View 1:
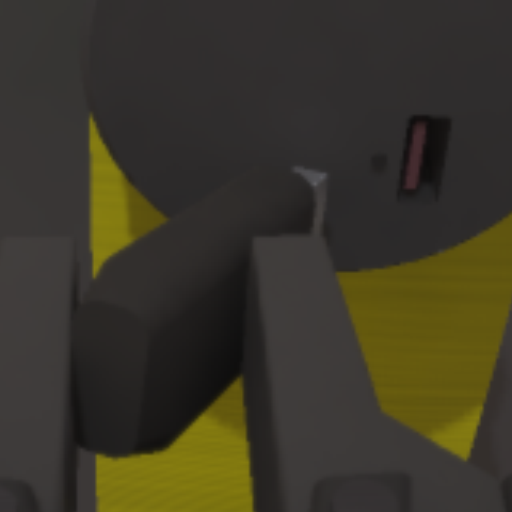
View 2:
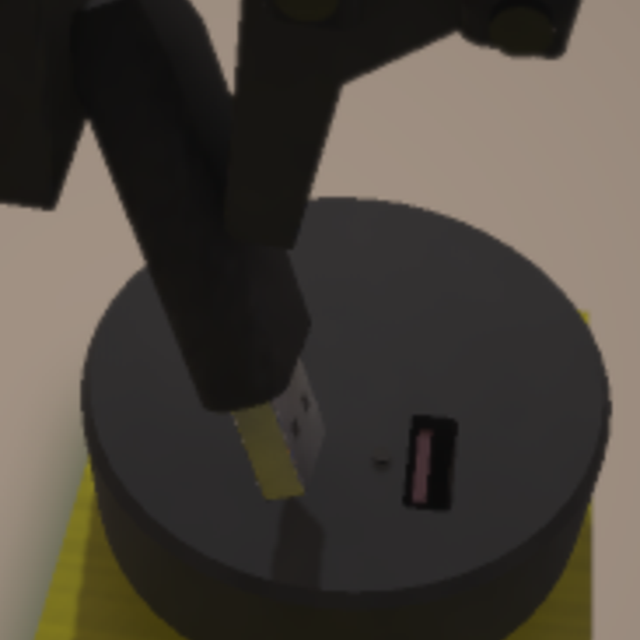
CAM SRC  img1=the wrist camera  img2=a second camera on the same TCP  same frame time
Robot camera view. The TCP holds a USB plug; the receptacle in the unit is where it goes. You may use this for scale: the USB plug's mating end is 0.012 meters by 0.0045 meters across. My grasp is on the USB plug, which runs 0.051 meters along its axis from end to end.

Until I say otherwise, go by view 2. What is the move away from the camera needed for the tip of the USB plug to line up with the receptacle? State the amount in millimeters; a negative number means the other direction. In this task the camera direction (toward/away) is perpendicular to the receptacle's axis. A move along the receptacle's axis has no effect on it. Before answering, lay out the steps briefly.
View 2: tip at (296, 465), receptacle at (431, 461)
View 1: tip at (305, 218), receptacle at (423, 161)
Let g be the gap along the axis, d the offset away from view 2's camera, and s the offset to the right in view 2
s ≈ -14.1 mm
In view 2 it looks -2.6 mm out along the axis: 0.61 g + 0.79 d + 0.07 s = -2.6
In view 1 it looks 3.7 mm out along the axis: 0.58 g - 0.78 d + 0.22 s = 3.7
Solving: g = 4.4 mm, d = -5.4 mm
So: 5.4

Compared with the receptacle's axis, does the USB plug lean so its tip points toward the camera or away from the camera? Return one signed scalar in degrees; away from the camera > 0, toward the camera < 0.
-21

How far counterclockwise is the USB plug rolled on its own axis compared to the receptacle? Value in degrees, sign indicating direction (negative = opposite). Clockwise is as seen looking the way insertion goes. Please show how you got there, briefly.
Across its tip, its midline runs from (276, 469) to (317, 462)
Matched to the receptacle, that would run from (276, 469) to (317, 462)
So it's rolled about 0°
So: 0

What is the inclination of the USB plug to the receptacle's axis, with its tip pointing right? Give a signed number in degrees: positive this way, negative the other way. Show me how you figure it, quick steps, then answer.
Tip at (296, 465)
30 mm back along its center line: (198, 200)
If it were straight, that would be at (300, 252)
The difference has a component of 117.1 px left
At about 11.14 px/mm, that's 117.1 / 11.14 = 10.5 mm
Its rear end leans asin(10.5 / 30) = 20° that way, so its tip points right
So: 20

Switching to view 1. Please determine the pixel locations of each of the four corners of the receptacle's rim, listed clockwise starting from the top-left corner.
(408, 115), (452, 116), (437, 204), (395, 203)

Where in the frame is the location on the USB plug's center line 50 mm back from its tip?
(111, 376)

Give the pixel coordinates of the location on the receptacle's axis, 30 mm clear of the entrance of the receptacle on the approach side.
(457, 332)

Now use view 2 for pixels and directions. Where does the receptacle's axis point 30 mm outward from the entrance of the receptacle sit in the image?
(461, 259)

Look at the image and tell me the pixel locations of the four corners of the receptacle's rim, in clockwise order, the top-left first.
(411, 413), (458, 418), (451, 513), (401, 507)

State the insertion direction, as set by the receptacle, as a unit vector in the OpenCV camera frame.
[0.07, 0.64, 0.77]

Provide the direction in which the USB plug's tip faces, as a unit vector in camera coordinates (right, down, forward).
[0.35, 0.84, 0.41]

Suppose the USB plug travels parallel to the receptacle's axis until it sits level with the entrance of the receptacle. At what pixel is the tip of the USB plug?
(296, 490)

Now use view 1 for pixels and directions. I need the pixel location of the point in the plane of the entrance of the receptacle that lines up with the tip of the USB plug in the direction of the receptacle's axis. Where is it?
(304, 196)
